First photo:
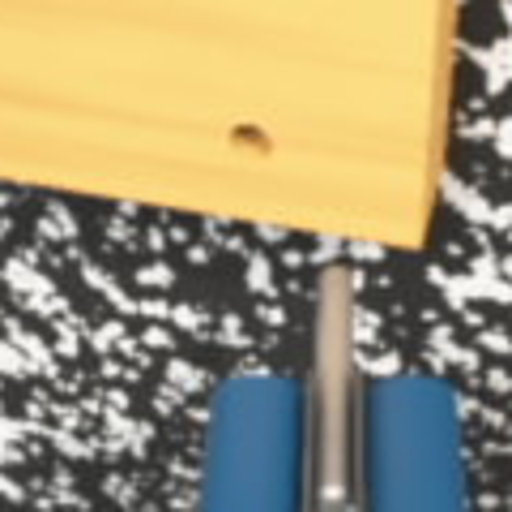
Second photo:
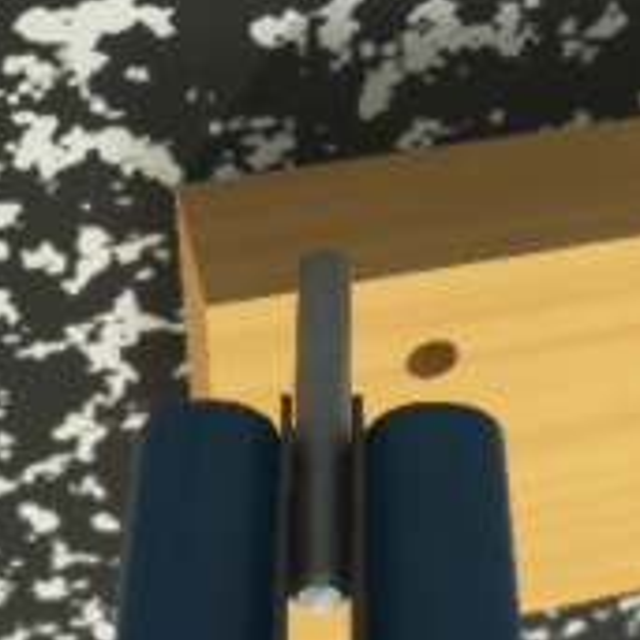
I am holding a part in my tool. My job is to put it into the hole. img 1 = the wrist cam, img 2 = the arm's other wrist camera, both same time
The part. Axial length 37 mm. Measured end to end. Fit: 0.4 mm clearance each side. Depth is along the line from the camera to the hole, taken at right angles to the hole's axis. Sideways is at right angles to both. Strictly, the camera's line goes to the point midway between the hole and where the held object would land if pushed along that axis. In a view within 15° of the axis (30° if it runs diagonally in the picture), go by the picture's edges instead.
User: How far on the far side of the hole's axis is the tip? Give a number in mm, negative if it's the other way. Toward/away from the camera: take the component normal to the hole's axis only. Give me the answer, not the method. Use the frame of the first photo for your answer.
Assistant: 13.8
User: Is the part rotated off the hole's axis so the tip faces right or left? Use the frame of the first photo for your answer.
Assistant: left
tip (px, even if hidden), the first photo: x=336, y=275
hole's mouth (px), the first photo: x=250, y=142
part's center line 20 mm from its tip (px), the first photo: x=334, y=389
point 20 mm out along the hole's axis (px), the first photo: x=199, y=243
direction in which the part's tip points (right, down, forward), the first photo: [-0.02, -0.67, 0.74]
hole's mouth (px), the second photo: x=432, y=359
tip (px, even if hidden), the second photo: x=324, y=262
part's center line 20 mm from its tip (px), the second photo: x=322, y=427
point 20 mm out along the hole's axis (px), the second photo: x=490, y=513
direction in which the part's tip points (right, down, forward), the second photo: [-0.02, -0.67, 0.74]
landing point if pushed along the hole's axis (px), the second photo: x=319, y=247
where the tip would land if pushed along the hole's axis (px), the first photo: x=339, y=265
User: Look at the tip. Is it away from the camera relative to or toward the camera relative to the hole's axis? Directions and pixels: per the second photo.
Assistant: toward
